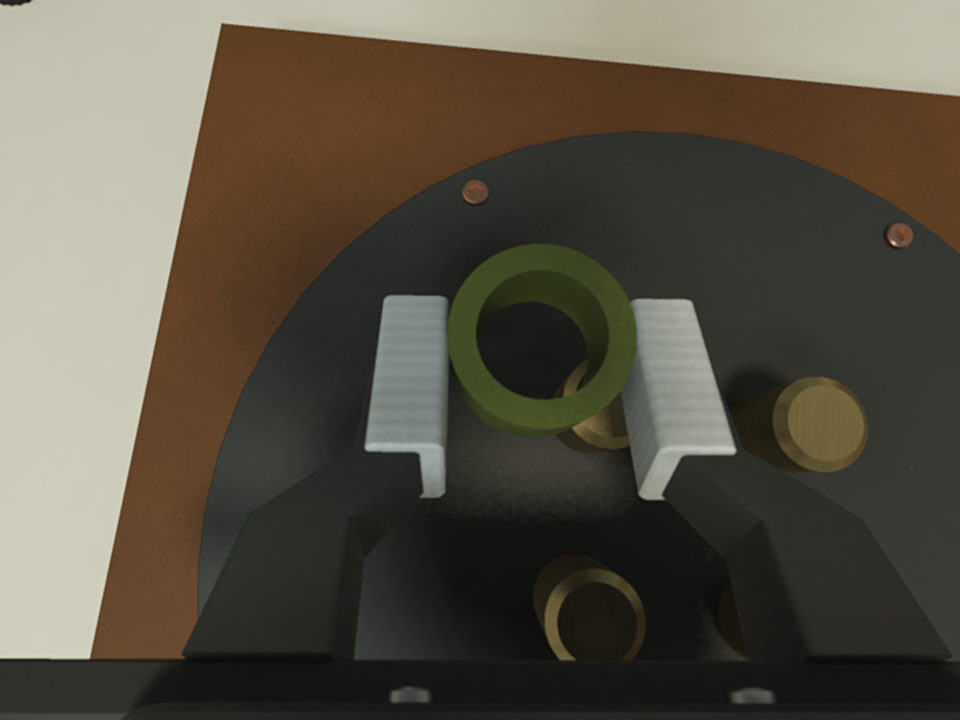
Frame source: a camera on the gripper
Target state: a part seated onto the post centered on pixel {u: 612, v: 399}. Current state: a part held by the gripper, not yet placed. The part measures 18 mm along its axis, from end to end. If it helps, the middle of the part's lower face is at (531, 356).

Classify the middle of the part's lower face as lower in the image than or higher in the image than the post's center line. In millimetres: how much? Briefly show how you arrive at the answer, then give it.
Leading end at (531, 356), post at (612, 399)
Gap along the axis ≈ 5.1 mm
Pushed straight on, it lands at (529, 361)
Its miss has a component of 38.5 px toward the top of the picture
Scale that way ≈ 5.14 px/mm
Offset = 38.5 / 5.14 = 7.5 mm
Final answer: 7.5 mm higher
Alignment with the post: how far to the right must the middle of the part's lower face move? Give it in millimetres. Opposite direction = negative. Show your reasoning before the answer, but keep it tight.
Leading end at (531, 356), post at (612, 399)
Gap along the axis ≈ 5.1 mm
Pushed straight on, it lands at (529, 361)
Its miss has a component of 82.5 px to the left
Scale that way ≈ 5.19 px/mm
Offset = 82.5 / 5.19 = 15.9 mm
Final answer: 15.9
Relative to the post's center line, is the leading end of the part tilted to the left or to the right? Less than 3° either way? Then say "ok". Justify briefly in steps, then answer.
Leading end at (531, 356)
10 mm back along its center line: (537, 344)
If it were straight, that would be at (536, 345)
The difference has a component of 1.0 px to the right
At about 5.87 px/mm, that's 1.0 / 5.87 = 0.2 mm
Its tail end leans asin(0.2 / 10) = 1° that way, so its leading end points to the left
Final answer: ok
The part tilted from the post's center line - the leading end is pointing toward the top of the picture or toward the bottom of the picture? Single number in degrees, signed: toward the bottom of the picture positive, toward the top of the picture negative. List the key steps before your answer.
Leading end at (531, 356)
10 mm back along its center line: (537, 344)
If it were straight, that would be at (536, 345)
The difference has a component of 0.8 px toward the top of the picture
At about 5.75 px/mm, that's 0.8 / 5.75 = 0.1 mm
Its tail end leans asin(0.1 / 10) = 1° that way, so its leading end points toward the bottom of the picture
Final answer: 1
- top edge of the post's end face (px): (611, 362)
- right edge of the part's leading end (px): (612, 356)
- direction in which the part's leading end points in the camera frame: [-0.02, 0.20, 0.98]
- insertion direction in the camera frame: [0.00, 0.18, 0.98]
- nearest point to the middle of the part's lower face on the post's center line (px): (618, 396)
